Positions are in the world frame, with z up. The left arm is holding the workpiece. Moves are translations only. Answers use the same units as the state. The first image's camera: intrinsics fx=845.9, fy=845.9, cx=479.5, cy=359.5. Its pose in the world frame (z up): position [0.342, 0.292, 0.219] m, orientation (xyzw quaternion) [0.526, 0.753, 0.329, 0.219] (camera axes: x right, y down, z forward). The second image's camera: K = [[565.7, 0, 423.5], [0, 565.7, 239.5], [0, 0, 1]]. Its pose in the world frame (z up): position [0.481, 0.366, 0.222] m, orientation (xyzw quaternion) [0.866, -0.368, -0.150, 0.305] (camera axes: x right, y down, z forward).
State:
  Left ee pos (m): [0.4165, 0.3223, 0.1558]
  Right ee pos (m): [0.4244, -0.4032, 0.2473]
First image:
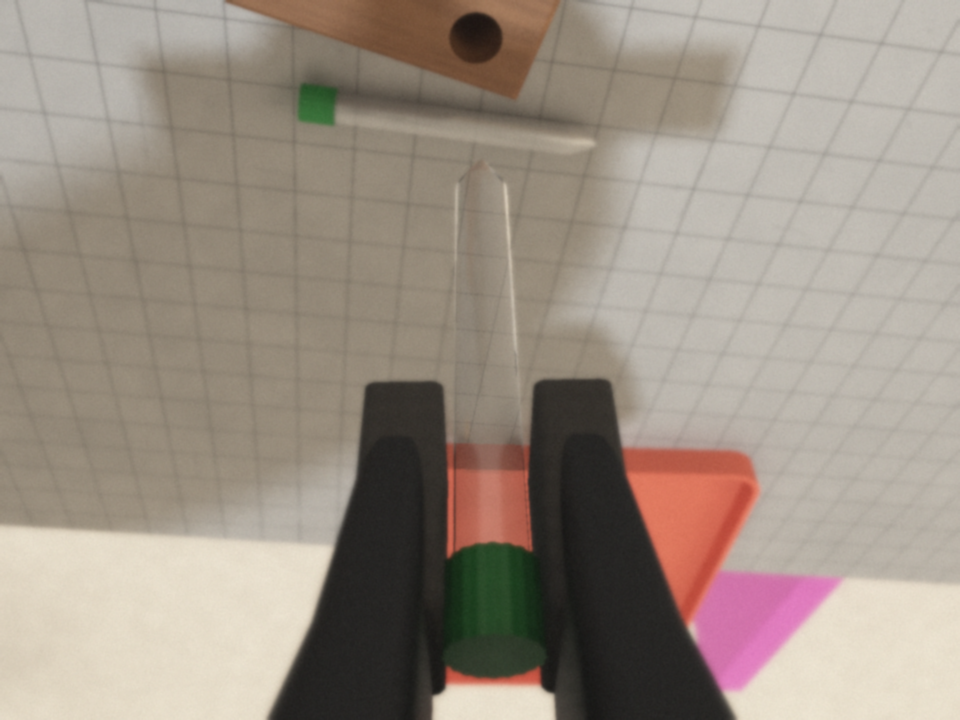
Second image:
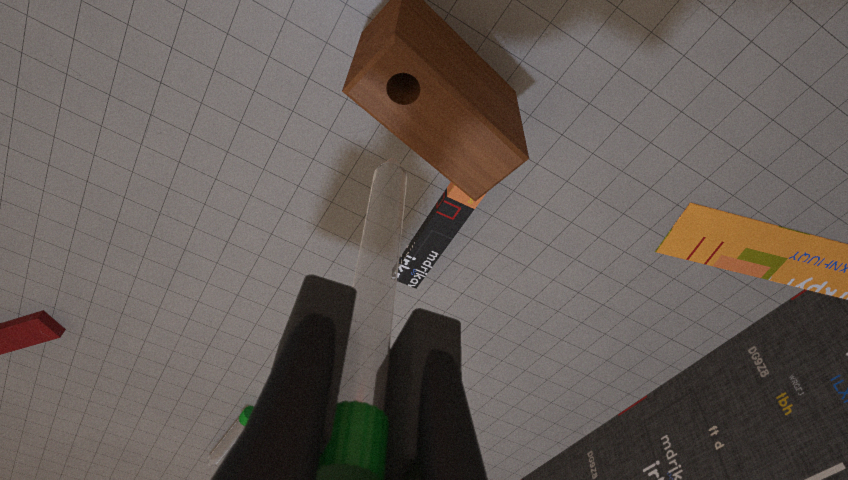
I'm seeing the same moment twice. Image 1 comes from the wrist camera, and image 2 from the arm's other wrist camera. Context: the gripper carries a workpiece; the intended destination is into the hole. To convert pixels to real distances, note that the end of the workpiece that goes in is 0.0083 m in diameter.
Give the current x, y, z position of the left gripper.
[0.4165, 0.3223, 0.1558]
